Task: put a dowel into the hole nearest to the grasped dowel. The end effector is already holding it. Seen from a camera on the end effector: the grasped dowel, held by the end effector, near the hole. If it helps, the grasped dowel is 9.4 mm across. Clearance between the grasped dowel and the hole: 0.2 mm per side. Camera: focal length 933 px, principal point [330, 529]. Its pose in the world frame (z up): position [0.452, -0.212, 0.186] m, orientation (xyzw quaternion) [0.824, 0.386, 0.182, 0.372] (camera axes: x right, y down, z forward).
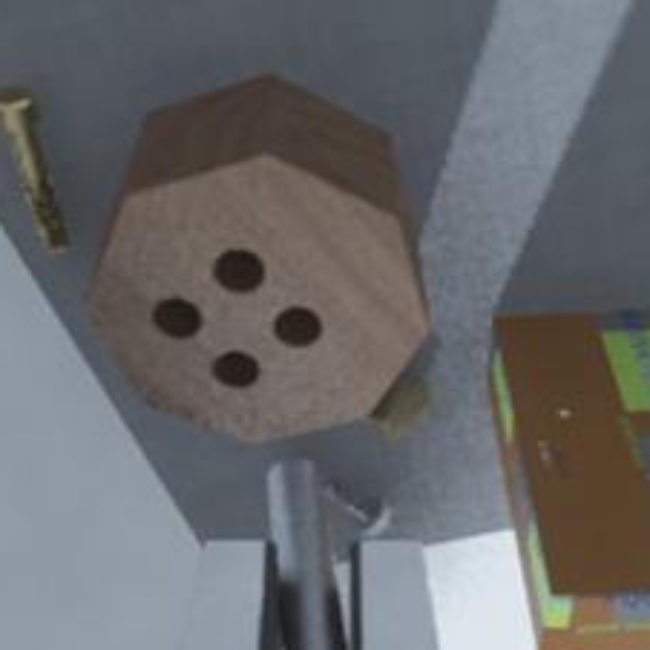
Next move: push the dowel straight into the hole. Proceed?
Not yet. Tilt the dowel's rear end 5° left and 2° farther from the camera, pivoting on its tip. Then guide it straight in.
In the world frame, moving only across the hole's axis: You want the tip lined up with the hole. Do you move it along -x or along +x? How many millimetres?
0.1 mm -x
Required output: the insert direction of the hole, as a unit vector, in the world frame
[0.00, 0.00, -1.00]
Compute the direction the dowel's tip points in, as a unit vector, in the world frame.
[-0.03, -0.10, -0.99]
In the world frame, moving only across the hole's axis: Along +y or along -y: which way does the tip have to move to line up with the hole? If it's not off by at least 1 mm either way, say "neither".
neither
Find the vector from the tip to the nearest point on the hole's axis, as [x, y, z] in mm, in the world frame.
[-0.1, 0.1, 0.0]
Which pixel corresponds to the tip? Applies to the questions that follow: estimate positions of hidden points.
[294, 478]
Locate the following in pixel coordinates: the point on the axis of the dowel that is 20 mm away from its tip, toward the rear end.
[305, 565]
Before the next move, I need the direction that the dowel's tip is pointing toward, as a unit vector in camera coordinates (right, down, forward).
[-0.11, -0.73, 0.68]
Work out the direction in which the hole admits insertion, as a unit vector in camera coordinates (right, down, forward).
[-0.01, -0.75, 0.66]
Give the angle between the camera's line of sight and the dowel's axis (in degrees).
44
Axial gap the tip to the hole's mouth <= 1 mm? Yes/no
no
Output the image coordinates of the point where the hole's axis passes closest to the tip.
[295, 477]
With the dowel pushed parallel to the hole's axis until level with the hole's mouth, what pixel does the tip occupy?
[297, 328]
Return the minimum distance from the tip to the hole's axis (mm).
0.1
